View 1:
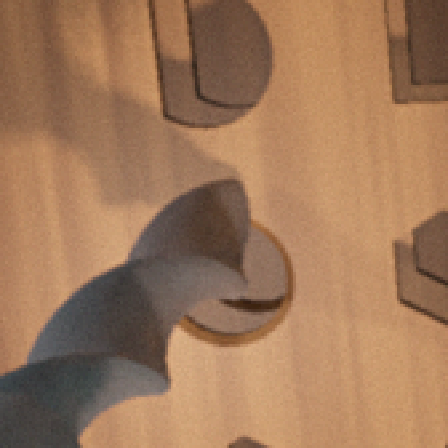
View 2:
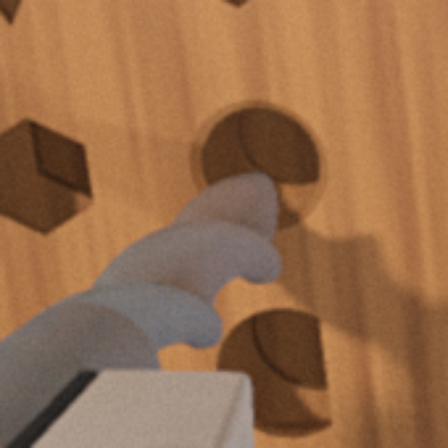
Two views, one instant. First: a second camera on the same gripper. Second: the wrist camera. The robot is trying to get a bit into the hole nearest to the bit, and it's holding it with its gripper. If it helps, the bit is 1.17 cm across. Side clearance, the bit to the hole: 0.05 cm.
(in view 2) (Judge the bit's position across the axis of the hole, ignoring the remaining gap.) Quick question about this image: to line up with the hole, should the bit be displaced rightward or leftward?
It should be displaced rightward.
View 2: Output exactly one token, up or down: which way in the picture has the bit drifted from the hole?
down
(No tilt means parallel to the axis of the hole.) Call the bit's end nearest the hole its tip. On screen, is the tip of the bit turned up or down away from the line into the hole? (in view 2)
down
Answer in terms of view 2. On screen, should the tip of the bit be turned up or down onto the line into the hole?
up
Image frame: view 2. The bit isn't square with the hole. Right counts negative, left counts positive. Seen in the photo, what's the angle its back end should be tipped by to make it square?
3°
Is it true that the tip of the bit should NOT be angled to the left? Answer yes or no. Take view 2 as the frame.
yes
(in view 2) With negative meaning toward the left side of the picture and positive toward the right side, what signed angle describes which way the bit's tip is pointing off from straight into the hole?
-3°
